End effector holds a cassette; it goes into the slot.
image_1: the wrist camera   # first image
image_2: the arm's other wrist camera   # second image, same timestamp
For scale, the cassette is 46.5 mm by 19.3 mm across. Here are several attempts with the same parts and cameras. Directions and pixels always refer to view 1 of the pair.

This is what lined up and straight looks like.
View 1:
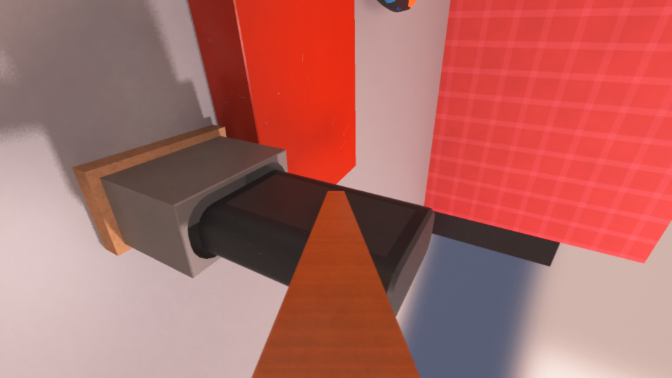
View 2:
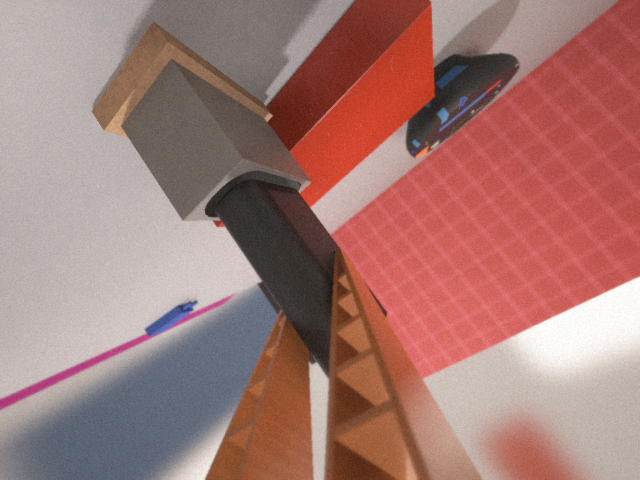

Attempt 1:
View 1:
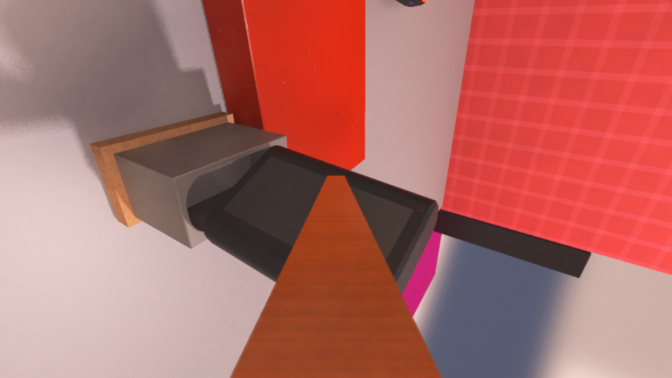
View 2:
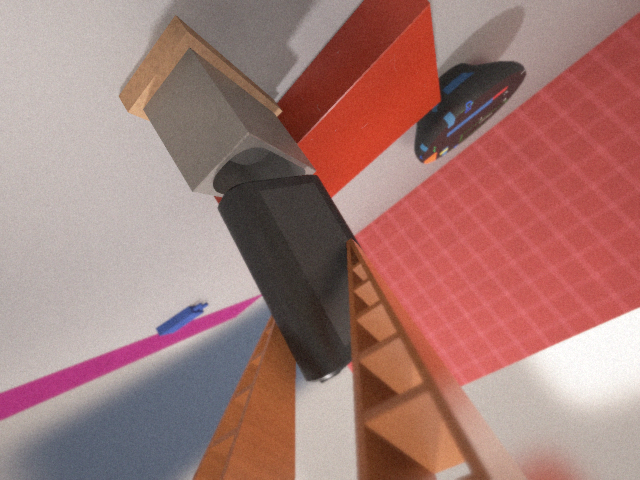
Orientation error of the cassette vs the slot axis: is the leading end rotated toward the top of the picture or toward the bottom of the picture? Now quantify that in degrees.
4° up
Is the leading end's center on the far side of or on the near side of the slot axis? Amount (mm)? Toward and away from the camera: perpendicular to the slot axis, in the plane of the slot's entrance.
4.2 mm to the near side
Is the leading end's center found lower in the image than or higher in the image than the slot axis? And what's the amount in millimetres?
1.9 mm lower
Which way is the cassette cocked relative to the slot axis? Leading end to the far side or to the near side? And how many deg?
3° to the near side
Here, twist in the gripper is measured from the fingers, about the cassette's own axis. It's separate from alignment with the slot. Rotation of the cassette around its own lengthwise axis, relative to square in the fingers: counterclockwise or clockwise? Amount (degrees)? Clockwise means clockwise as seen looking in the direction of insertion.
26° counterclockwise
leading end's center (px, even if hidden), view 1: (248, 192)
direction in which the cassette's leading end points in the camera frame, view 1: [-0.83, -0.33, 0.45]
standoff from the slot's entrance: 7.8 mm

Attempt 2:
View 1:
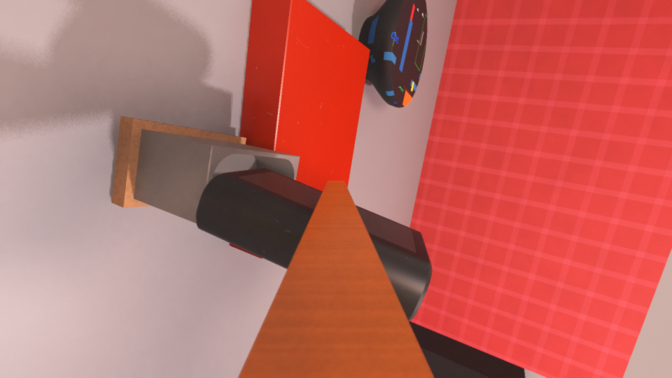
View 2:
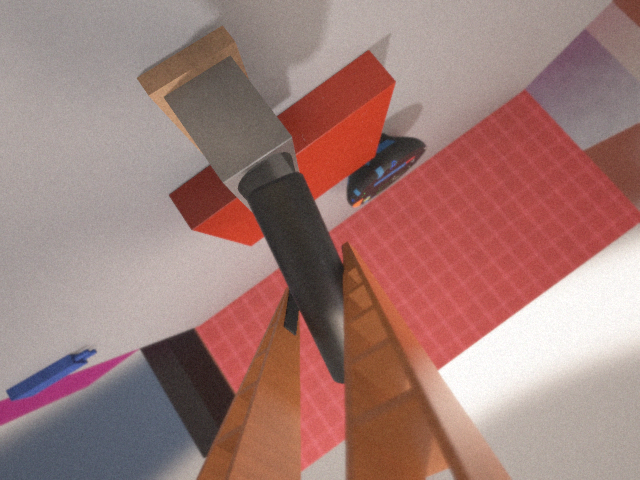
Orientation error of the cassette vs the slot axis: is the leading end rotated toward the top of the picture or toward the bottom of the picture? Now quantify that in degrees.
7° up
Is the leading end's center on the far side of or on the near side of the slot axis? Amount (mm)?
22.7 mm to the near side
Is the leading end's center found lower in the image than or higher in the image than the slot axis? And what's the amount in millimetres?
5.8 mm lower
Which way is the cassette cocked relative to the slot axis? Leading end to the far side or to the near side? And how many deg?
19° to the near side
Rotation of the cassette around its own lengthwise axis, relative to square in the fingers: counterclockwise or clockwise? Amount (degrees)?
21° clockwise
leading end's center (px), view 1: (236, 193)
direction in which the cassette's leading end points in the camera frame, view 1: [-0.92, -0.38, 0.13]
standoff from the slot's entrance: 9.7 mm

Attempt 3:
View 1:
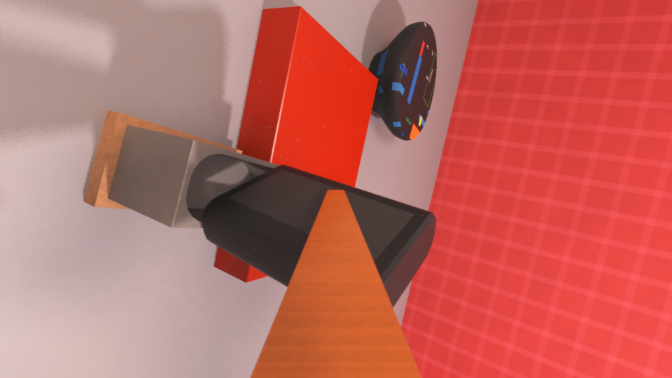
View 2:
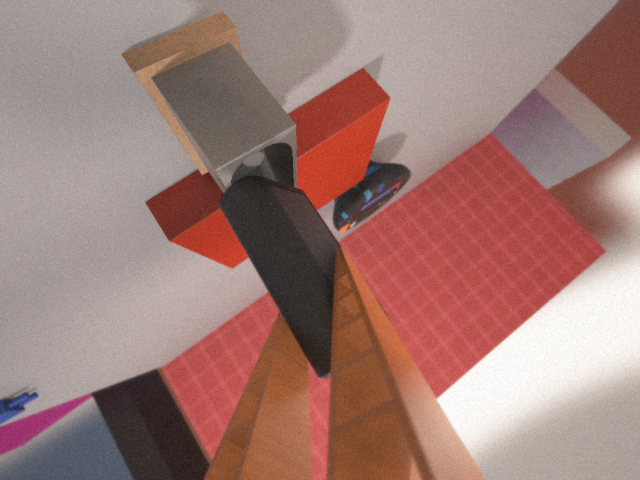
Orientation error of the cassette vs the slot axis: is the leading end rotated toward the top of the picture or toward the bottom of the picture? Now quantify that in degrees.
4° up
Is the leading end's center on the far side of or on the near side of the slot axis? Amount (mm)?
2.6 mm to the far side
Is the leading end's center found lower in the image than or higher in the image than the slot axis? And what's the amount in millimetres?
1.9 mm lower
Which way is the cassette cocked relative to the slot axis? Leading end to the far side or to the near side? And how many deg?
1° to the far side
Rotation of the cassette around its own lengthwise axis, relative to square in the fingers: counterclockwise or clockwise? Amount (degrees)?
2° counterclockwise
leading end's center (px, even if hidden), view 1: (251, 200)
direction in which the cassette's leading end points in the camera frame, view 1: [-0.82, -0.28, 0.51]
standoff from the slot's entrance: 1.6 mm

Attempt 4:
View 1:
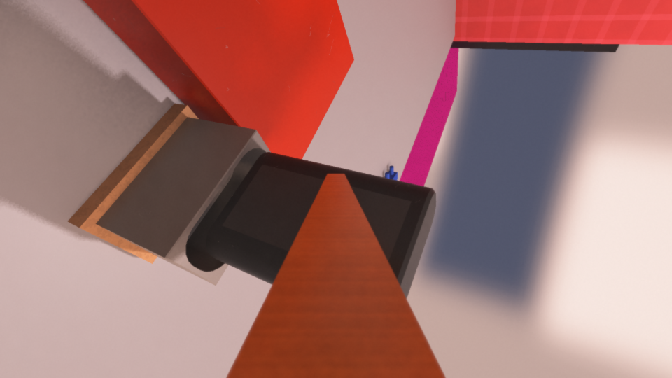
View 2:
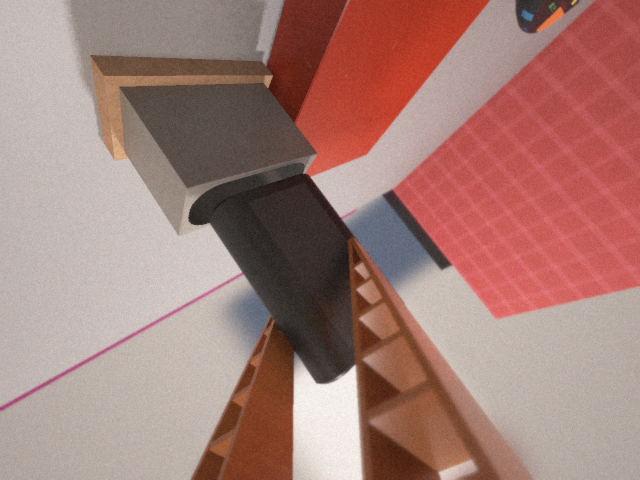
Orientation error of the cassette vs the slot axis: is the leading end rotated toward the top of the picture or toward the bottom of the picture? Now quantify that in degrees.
0°
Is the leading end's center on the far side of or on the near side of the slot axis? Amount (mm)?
0.6 mm to the far side
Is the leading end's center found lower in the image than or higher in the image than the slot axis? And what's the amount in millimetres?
2.6 mm higher
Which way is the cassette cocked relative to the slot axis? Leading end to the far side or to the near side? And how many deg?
0°
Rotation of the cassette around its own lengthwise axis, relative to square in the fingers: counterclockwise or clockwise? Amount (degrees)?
32° counterclockwise
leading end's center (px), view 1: (245, 203)
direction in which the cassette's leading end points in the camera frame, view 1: [-0.87, -0.22, 0.43]
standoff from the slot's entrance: 3.0 mm

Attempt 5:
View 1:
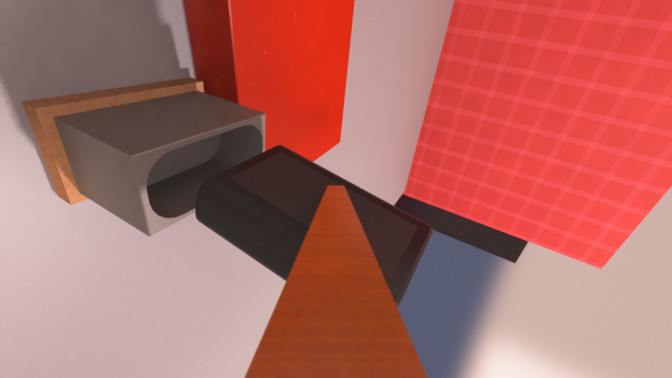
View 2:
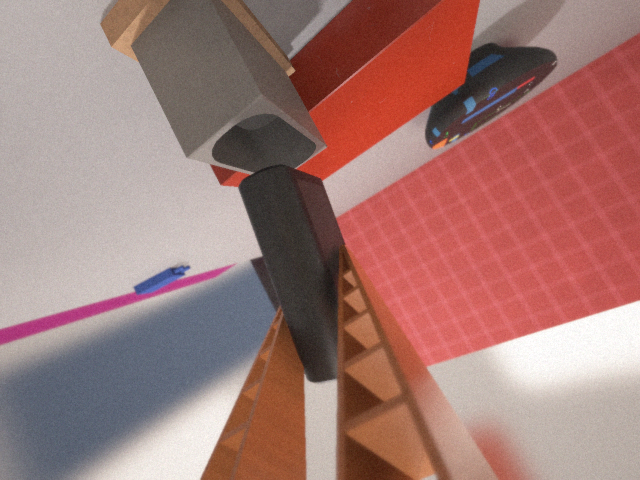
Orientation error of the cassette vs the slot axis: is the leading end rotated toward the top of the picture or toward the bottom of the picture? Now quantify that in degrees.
6° up
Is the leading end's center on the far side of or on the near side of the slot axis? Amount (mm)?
4.6 mm to the far side
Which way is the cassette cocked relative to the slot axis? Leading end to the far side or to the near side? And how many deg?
6° to the near side
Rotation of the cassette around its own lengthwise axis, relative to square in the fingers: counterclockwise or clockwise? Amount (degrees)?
0°
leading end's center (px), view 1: (244, 179)
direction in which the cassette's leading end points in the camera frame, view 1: [-0.84, -0.47, 0.27]
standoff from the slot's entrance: 10.5 mm
